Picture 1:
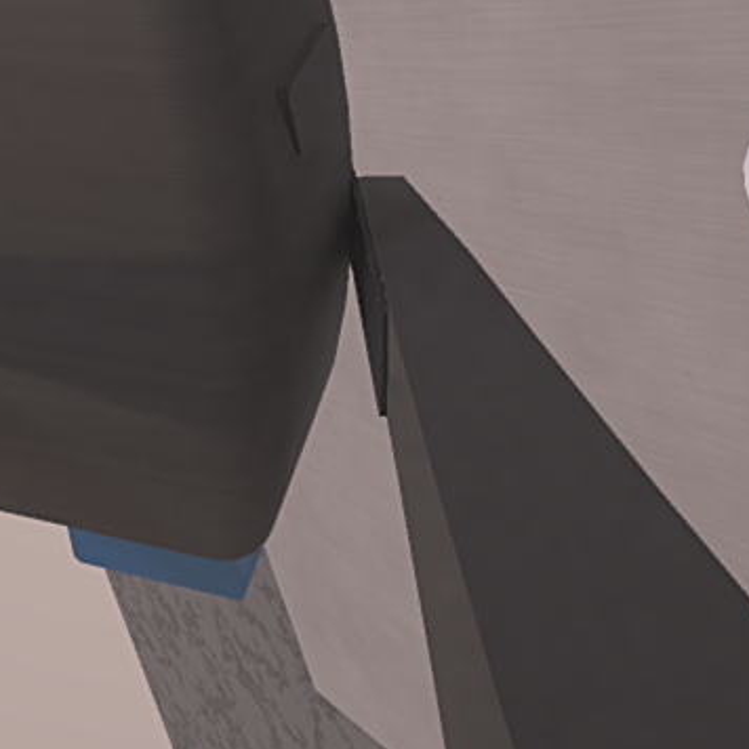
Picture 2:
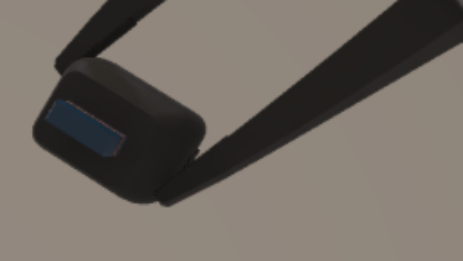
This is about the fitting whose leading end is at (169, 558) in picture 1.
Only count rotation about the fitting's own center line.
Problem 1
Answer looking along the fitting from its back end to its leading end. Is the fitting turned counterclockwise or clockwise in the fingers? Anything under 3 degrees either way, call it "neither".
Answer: clockwise

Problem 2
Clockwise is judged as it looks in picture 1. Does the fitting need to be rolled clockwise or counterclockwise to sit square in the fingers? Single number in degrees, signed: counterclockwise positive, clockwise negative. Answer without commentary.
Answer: 19

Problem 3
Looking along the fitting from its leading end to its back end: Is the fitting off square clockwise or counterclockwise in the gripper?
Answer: counterclockwise

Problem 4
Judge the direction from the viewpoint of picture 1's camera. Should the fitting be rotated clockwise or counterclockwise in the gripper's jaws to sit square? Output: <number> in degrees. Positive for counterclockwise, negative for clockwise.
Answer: 19
